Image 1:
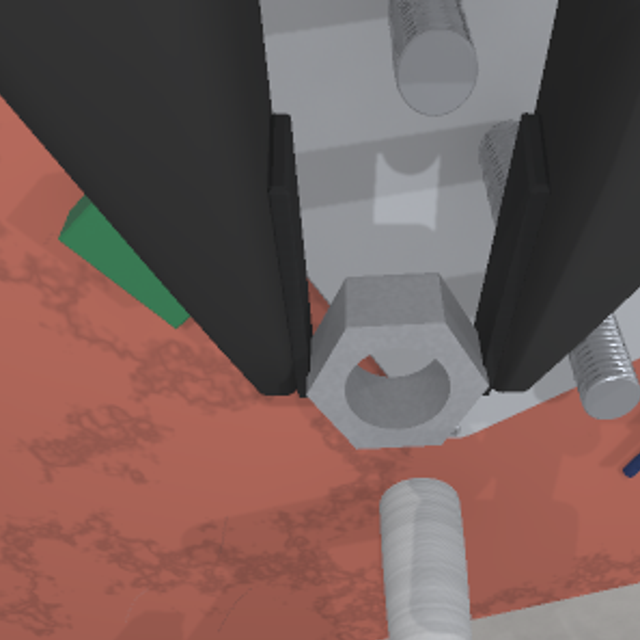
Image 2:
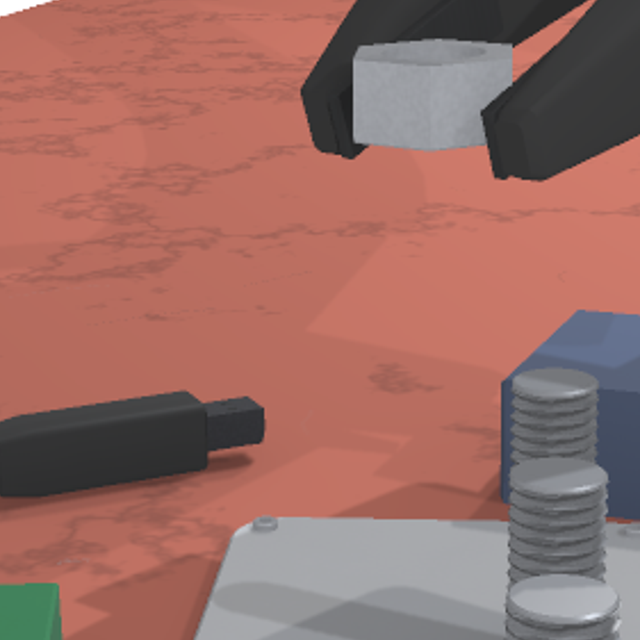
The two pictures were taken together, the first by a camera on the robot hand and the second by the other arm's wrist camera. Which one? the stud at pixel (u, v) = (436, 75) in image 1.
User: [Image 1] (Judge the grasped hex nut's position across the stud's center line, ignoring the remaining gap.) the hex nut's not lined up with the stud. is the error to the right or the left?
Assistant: to the left
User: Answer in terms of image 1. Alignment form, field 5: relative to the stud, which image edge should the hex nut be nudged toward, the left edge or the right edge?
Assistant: Right edge
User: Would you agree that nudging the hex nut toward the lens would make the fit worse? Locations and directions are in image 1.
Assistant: No
